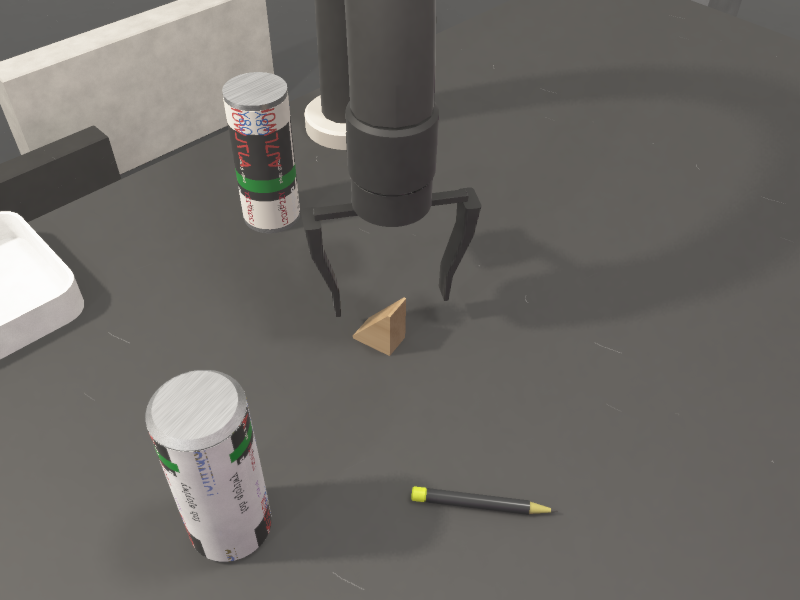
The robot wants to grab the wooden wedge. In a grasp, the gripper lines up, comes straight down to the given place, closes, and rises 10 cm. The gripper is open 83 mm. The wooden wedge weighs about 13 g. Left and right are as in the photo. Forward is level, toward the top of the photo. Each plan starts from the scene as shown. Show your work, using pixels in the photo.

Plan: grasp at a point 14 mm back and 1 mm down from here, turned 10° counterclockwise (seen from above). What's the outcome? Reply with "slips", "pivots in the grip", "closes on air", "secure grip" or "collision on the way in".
Open fingertips: [340, 328] and [438, 300]
Their height above the table: 26 mm
Way in: clear.
The fingers overlap it by 19 mm from their tips.
Width at the pads: 29 mm
Once gripped, the pads press on it about 15° from head-on.
Weight: about 13 g
Center of mass: [384, 327], 7 mm horizontally from the middle of where it's gripped
The pads can hold that.
Answer: secure grip

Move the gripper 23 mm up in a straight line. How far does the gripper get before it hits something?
Path of the gripper's tip: [390, 300] to [391, 279]
Height above the table: 27 mm to 50 mm
Nothing is in the way.
Answer: All the way
